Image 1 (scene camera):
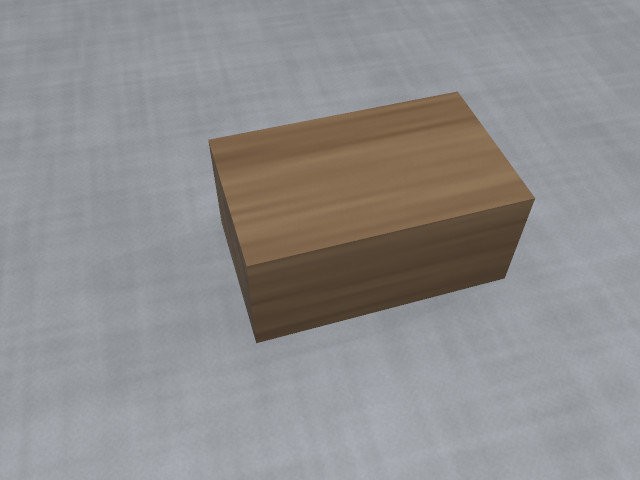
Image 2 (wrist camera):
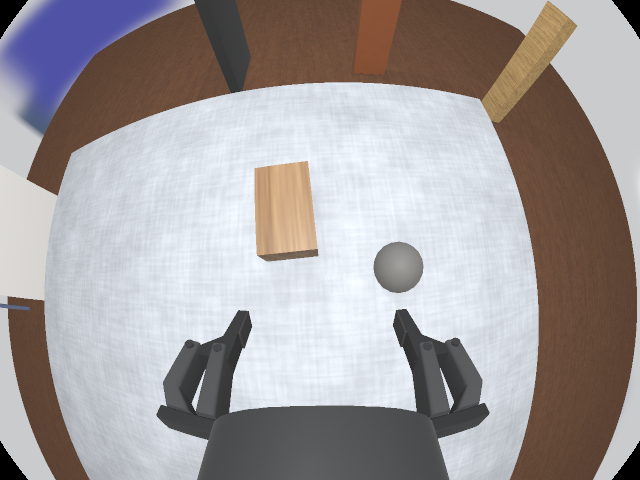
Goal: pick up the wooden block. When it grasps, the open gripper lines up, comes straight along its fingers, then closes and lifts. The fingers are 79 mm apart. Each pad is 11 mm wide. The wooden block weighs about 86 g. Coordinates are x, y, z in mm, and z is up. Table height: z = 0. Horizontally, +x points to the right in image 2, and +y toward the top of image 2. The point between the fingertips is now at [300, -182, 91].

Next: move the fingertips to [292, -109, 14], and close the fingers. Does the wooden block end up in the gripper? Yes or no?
No

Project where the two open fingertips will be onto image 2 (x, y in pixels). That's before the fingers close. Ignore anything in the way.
[271, 228] and [357, 227]

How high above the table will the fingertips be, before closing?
14 mm

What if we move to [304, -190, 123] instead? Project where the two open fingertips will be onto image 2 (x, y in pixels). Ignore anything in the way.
[237, 345] and [423, 342]

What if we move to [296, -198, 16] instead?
[272, 328] and [364, 327]

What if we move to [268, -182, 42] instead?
[230, 309] and [332, 312]

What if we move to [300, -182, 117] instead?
[233, 324] and [411, 322]

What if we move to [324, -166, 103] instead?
[291, 291] and [443, 285]

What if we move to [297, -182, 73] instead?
[254, 315] and [381, 315]
